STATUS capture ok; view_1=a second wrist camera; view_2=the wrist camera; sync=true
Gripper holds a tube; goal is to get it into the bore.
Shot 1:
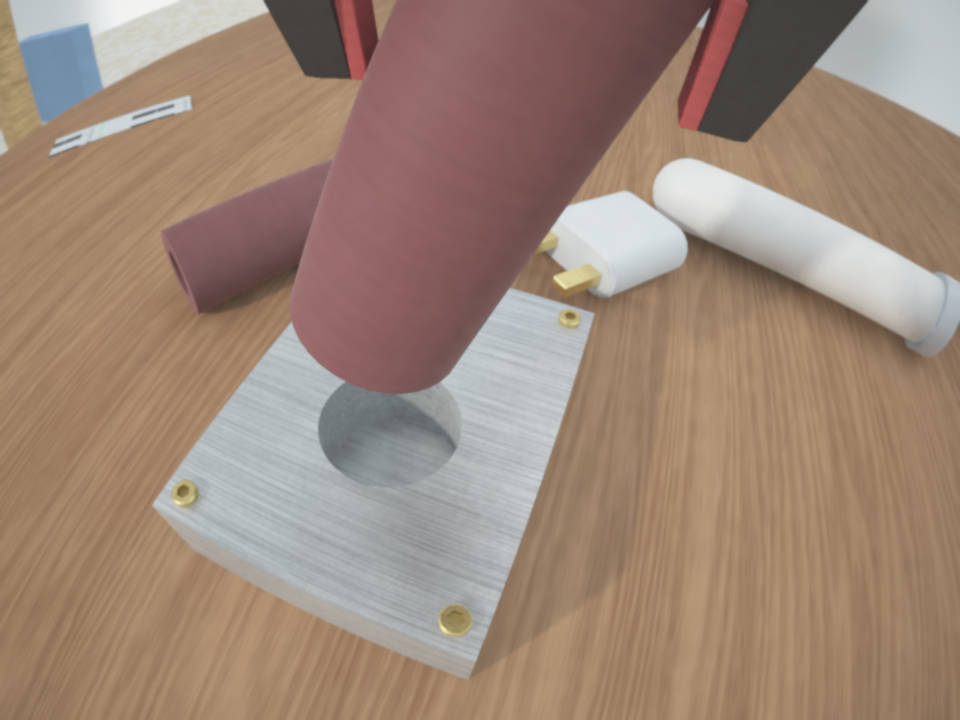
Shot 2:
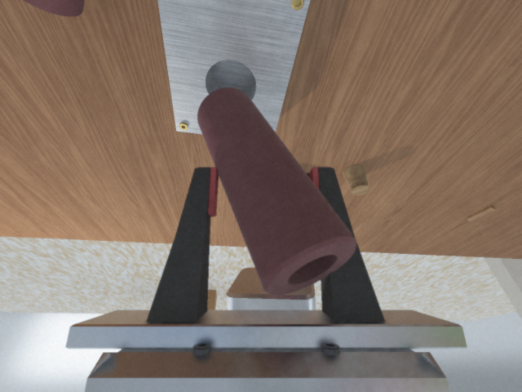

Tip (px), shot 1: (378, 317)
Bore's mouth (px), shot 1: (389, 422)
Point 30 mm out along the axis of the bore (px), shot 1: (378, 314)
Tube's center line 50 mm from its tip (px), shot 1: (531, 27)
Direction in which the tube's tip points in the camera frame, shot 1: [-0.44, 0.59, 0.68]
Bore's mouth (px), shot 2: (231, 86)
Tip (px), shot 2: (226, 116)
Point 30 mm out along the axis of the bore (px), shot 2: (226, 117)
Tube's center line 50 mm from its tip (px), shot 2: (264, 184)
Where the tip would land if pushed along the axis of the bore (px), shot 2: (231, 86)
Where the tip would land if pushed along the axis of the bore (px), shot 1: (389, 422)
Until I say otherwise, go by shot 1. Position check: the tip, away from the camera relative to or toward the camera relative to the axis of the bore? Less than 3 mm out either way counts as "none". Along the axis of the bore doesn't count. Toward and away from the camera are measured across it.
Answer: none
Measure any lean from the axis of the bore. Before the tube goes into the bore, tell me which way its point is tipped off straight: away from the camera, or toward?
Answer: Away
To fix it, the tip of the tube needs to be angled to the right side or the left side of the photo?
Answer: It needs to be angled to the right side.
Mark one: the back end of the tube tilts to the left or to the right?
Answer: right
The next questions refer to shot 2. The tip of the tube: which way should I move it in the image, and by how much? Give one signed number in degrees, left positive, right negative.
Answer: -20°
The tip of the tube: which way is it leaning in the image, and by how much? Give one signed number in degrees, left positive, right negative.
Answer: 20°
